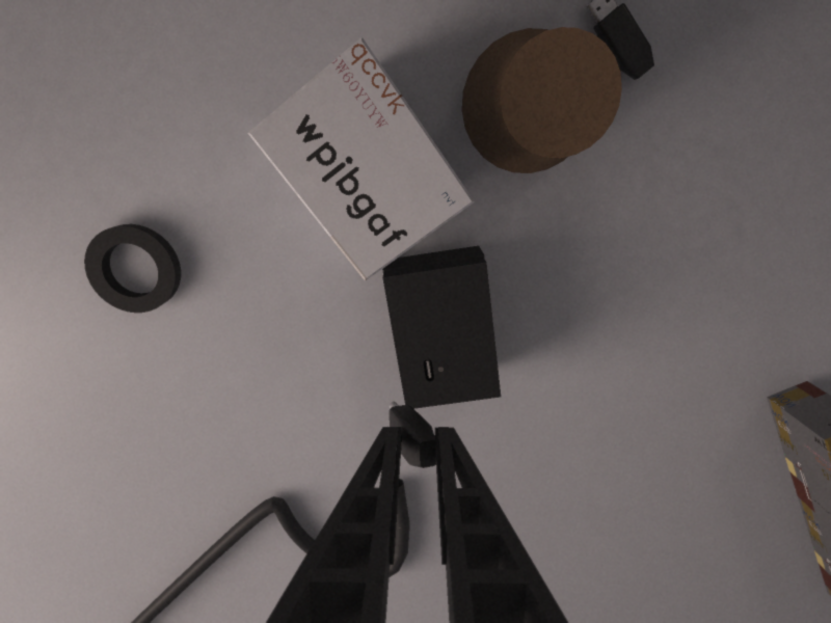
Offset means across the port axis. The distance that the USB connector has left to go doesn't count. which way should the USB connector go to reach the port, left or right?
right

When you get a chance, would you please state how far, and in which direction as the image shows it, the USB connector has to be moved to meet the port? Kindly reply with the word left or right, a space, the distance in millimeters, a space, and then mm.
right 11.6 mm

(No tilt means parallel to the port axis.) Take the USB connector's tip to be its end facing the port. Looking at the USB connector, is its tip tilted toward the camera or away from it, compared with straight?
away

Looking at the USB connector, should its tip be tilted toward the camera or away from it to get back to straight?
toward

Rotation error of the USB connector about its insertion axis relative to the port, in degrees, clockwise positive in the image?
+9

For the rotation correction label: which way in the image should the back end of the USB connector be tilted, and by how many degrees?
Left, 19°

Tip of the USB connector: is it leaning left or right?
Left.

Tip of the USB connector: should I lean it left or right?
Right.

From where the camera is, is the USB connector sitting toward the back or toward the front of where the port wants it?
front
